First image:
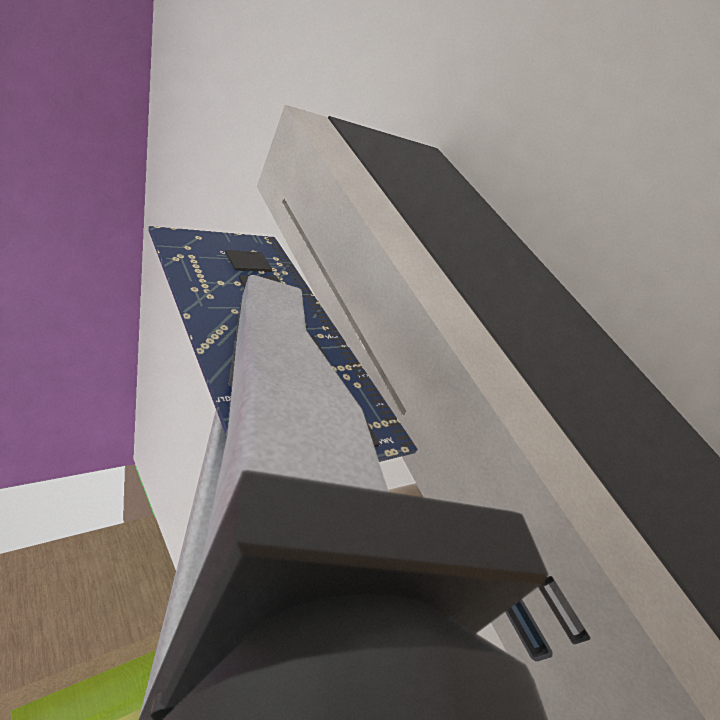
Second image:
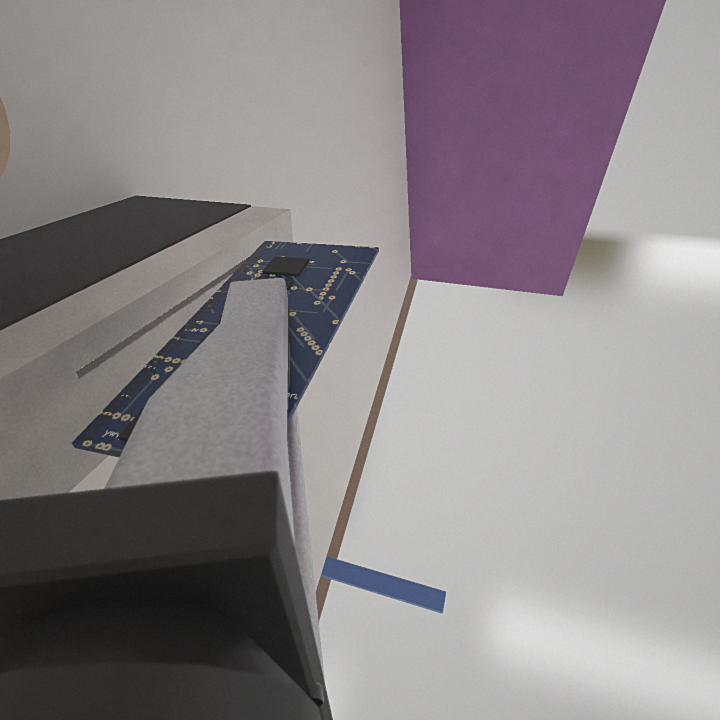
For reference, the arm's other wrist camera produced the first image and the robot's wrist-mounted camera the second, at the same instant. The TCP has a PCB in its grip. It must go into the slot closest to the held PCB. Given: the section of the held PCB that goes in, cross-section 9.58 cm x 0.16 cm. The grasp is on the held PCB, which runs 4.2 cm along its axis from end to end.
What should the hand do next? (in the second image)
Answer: Tilt the PCB's tail end 2.4° toward the bottom of the picture, pivoting on its leading end. Twist it 8.1° clockwise, as seen from its tail end. Move the PCB 7 mm toward the top of the picture and 12 mm away from the viewer. Then push it straight in.
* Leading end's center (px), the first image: [331, 323]
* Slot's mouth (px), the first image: [334, 290]
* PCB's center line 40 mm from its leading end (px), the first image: [195, 327]
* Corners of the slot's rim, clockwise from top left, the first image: [285, 201], [402, 405], [398, 409], [283, 205]
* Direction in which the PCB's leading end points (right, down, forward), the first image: [0.82, -0.07, 0.56]
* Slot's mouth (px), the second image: [199, 293]
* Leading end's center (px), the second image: [194, 317]
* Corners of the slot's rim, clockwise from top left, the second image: [84, 367], [266, 245], [266, 250], [87, 374]
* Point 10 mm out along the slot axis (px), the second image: [227, 297]
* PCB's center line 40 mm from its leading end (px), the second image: [326, 331]
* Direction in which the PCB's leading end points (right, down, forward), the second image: [-0.96, -0.12, 0.27]
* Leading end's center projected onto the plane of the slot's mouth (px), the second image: [170, 313]
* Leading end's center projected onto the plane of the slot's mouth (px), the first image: [352, 323]
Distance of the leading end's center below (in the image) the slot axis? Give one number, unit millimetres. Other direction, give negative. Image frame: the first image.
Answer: 10
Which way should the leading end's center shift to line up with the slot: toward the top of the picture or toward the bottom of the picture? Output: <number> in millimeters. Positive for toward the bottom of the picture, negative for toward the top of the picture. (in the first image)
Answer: -10
